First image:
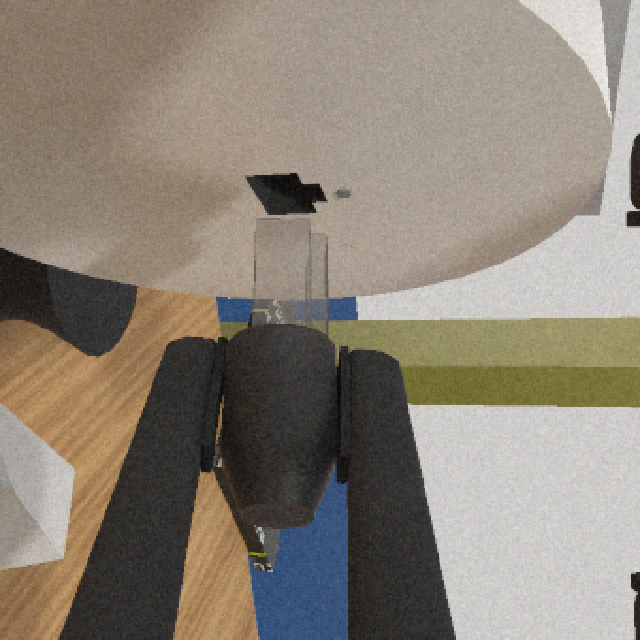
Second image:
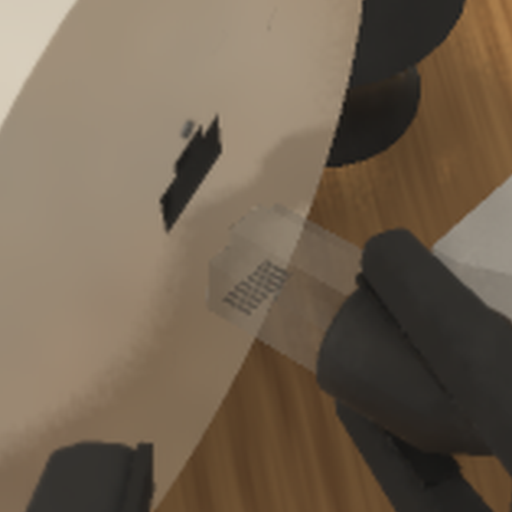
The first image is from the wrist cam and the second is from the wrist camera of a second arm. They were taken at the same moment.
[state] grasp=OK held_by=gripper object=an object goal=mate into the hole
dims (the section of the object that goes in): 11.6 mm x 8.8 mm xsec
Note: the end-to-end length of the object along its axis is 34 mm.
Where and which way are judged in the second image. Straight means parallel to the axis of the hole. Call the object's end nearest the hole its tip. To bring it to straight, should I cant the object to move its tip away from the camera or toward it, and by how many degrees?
Tip toward the camera, 9°

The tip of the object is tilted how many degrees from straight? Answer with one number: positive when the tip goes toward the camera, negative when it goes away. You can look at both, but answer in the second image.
-9°

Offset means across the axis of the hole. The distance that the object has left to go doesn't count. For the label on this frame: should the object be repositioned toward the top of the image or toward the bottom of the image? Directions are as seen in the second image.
Top

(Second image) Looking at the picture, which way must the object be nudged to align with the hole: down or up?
Up

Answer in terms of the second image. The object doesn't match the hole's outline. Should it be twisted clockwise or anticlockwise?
anticlockwise

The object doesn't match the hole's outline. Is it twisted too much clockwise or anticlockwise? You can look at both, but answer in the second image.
clockwise

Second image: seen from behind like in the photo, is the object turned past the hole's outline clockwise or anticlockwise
clockwise

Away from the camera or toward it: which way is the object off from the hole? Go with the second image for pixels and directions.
toward

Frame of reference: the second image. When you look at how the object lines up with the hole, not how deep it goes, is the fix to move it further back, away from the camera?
Yes

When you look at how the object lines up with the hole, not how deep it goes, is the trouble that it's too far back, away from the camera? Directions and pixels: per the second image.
No

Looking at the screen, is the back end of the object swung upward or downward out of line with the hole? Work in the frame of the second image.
downward

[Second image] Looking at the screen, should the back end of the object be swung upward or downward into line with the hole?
upward

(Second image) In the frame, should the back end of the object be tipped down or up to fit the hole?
up
